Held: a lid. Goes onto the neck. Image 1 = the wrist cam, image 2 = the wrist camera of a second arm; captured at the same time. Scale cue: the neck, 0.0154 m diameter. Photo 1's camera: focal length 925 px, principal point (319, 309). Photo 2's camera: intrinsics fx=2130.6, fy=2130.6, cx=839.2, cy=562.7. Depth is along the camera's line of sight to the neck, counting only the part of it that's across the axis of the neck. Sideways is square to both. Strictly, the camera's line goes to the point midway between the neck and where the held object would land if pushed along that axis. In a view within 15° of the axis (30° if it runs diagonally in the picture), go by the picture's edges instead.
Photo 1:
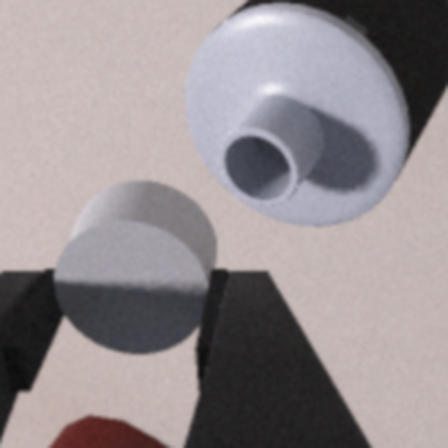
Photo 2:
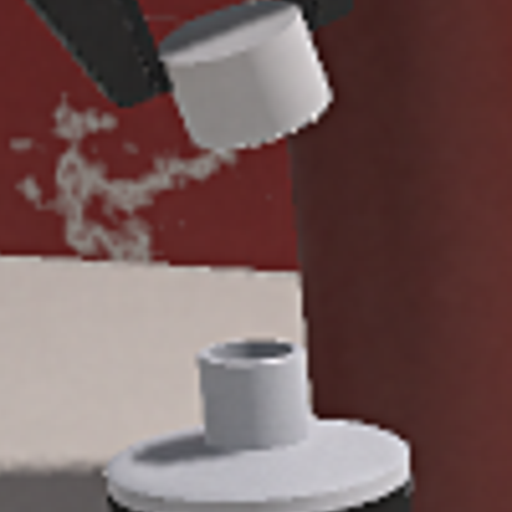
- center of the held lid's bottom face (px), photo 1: (147, 245)
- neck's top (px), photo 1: (257, 168)
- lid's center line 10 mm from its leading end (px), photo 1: (135, 279)
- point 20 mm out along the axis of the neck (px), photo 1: (209, 229)
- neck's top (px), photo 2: (250, 350)
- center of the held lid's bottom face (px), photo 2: (261, 117)
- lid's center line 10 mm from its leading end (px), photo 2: (235, 51)
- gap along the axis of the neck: 34.7 mm
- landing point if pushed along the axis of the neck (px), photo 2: (280, 357)
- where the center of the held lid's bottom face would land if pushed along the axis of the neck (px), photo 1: (242, 135)

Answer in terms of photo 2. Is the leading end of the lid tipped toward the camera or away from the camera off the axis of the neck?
away

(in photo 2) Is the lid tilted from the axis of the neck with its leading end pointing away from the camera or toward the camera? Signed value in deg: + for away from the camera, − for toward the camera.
+13.3

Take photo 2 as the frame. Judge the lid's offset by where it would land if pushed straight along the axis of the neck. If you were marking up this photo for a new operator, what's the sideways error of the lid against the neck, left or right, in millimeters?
Right, 4.2 mm

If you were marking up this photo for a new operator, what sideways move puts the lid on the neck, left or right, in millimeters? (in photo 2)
Left, 4.2 mm

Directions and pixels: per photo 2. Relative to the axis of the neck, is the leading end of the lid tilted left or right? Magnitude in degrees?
right, 16.2°

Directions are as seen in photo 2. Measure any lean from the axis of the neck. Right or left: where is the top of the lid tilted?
left

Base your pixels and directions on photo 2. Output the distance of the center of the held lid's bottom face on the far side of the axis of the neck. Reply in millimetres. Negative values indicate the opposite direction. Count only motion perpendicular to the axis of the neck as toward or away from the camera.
-5.0

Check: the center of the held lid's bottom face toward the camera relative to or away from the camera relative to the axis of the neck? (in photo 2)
toward

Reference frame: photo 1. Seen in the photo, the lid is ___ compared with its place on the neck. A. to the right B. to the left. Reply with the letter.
B

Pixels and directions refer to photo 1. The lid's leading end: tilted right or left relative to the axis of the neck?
left

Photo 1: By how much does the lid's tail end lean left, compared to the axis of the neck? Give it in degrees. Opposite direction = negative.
-10.8
